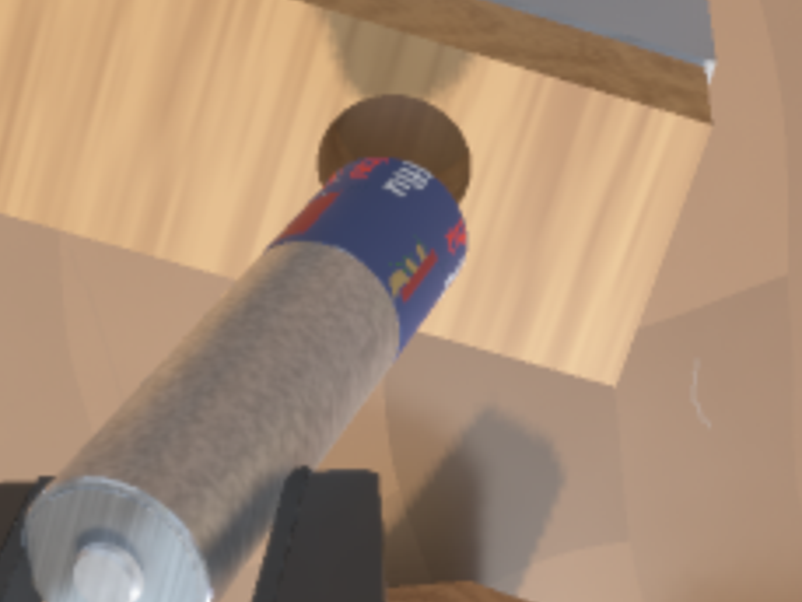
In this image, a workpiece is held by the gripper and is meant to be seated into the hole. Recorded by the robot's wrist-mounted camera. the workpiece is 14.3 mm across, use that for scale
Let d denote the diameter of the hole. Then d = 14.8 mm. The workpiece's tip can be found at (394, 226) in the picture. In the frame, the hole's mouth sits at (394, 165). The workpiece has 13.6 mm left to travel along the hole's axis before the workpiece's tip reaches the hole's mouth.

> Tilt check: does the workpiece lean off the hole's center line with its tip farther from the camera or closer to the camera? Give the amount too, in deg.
7° closer

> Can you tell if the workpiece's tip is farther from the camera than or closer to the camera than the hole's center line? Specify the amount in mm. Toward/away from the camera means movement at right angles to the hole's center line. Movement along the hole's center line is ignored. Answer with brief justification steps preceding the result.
Tip at (394, 226), hole at (394, 165)
Gap along the axis ≈ 13.6 mm
Pushed straight in, it lands at (408, 163)
Its miss has a component of 5.0 px closer to the camera
Scale that way ≈ 9.52 px/mm
Offset = 5.0 / 9.52 = 0.5 mm
=> 0.5 mm closer

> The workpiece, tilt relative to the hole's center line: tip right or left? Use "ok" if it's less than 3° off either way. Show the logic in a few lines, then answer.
Tip at (394, 226)
50 mm back along its center line: (112, 570)
If it were straight, that would be at (318, 560)
The difference has a component of 201.3 px left
At about 15.02 px/mm, that's 201.3 / 15.02 = 13.4 mm
Its tail end leans asin(13.4 / 50) = 16° that way, so its tip points right
=> right
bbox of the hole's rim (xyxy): [317, 94, 471, 235]
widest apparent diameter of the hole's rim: 155 px
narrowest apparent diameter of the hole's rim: 140 px
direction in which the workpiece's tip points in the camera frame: [0.26, -0.34, 0.91]
